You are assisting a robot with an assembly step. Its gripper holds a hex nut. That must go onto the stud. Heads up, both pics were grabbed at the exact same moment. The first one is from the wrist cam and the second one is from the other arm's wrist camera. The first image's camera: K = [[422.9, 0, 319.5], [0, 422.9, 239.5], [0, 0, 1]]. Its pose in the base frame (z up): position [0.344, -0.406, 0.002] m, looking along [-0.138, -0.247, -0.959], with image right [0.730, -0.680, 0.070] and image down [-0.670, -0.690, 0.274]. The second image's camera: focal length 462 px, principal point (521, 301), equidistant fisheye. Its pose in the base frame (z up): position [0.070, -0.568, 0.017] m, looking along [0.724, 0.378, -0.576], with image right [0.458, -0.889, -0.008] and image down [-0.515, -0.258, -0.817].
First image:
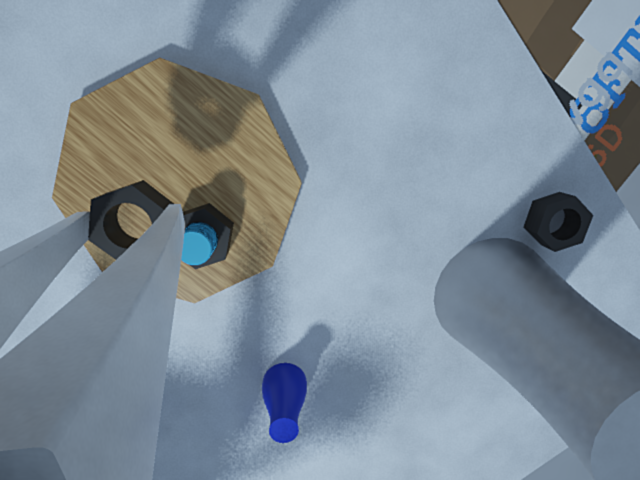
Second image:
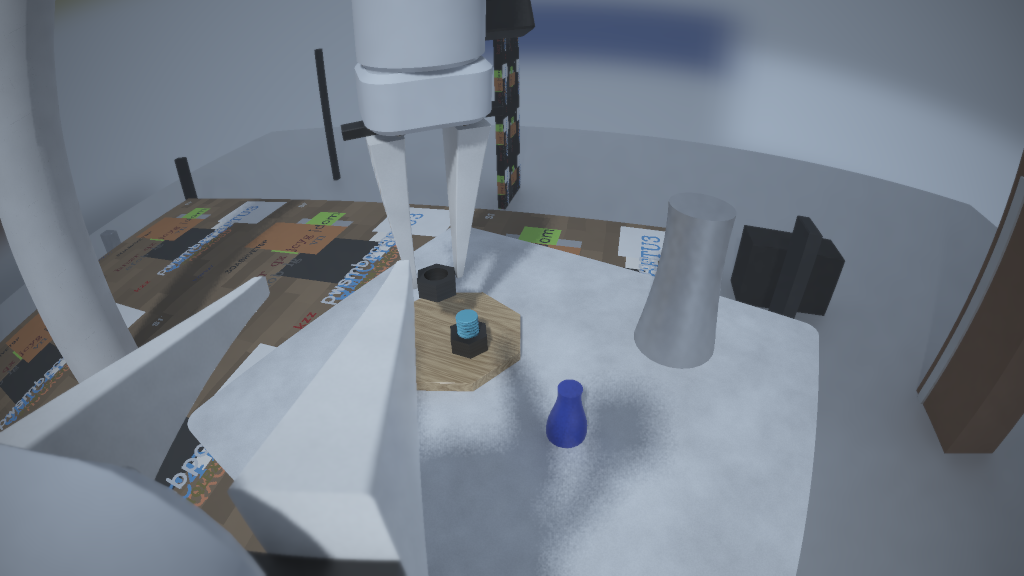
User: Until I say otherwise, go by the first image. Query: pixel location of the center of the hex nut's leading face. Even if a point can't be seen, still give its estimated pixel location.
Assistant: (140, 217)

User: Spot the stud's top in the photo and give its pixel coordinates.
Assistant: (193, 248)

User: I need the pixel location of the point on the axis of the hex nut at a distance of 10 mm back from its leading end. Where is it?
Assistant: (131, 223)

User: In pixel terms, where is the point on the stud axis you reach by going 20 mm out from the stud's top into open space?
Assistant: (181, 263)

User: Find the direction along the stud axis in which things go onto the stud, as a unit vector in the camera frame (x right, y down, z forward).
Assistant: [-0.07, -0.27, 0.96]

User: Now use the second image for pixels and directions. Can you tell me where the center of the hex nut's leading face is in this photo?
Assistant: (437, 290)

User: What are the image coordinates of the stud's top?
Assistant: (466, 315)

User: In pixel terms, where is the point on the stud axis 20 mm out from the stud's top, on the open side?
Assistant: (464, 291)

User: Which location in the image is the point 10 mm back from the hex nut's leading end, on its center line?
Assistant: (436, 278)

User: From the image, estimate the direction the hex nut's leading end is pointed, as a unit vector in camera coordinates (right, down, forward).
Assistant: [-0.01, 0.82, 0.57]

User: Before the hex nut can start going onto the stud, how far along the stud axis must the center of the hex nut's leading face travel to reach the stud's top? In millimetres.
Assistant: 13.7 mm

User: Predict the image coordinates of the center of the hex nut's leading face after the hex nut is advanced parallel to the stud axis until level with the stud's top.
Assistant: (439, 306)

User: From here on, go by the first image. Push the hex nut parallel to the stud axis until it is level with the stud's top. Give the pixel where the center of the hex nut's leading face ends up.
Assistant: (151, 210)

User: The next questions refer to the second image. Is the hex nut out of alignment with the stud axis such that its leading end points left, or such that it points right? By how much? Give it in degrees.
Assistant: Left, 1 degree

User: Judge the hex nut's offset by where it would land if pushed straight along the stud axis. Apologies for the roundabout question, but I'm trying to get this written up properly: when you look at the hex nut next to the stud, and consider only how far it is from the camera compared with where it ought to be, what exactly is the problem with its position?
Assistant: It's too far from the camera

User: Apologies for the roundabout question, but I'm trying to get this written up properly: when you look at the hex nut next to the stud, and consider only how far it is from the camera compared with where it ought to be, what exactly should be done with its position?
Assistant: Move it closer to the camera

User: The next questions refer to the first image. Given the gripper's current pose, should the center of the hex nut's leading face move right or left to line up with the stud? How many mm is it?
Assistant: Right, 15.6 mm

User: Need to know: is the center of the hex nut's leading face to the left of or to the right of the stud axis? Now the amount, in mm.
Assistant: Left, 15.6 mm

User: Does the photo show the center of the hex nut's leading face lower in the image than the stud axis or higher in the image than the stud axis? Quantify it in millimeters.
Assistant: Higher, 16.8 mm

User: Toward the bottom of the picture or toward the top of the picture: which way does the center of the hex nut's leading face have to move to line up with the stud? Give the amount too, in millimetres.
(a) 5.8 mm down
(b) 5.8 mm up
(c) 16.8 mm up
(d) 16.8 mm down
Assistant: d
